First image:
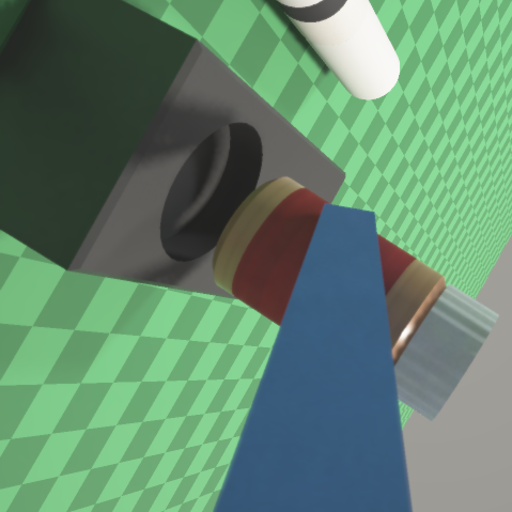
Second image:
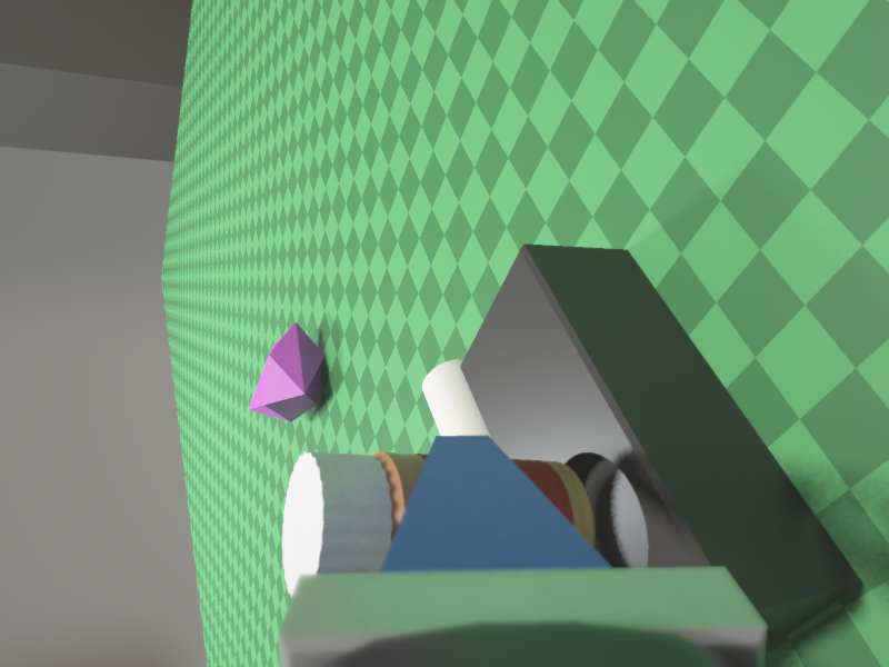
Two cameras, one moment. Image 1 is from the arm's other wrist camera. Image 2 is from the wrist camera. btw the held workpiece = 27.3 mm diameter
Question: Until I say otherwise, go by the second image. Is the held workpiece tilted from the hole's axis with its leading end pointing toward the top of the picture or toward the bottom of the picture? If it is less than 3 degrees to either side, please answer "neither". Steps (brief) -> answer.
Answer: Leading end at (561, 528)
50 mm back along its center line: (327, 526)
If it were straight, that would be at (328, 564)
The difference has a component of 37.7 px toward the top of the picture
At about 5.82 px/mm, that's 37.7 / 5.82 = 6.5 mm
Its tail end leans asin(6.5 / 50) = 7° that way, so its leading end points toward the bottom of the picture
Answer: Down
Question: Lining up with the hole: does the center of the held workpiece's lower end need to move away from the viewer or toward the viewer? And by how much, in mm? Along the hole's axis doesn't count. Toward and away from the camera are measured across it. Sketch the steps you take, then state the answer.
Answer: The second image: leading end at (561, 528), hole at (594, 529)
The first image: leading end at (247, 227), hole at (215, 193)
Let g be the gap along the axis, d the offset away from the second image's camera, and s the offset downward in the second image
s ≈ -1.3 mm
In the second image it looks 6.7 mm out along the axis: 0.8 g + 0.6 d = 6.7
In the first image it looks 2.8 mm across the axis (down is positive): -0.92 d - 0.4 s = 2.8
Solving: g = 10.2 mm, d = -2.5 mm
Answer: Away, 2.5 mm
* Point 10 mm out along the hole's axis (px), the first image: (252, 214)
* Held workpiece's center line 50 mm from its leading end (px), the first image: (445, 355)
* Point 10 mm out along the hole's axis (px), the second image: (556, 536)
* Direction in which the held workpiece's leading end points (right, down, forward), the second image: [0.90, 0.12, 0.42]
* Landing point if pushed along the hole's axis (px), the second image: (600, 522)
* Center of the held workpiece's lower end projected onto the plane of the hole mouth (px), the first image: (208, 205)
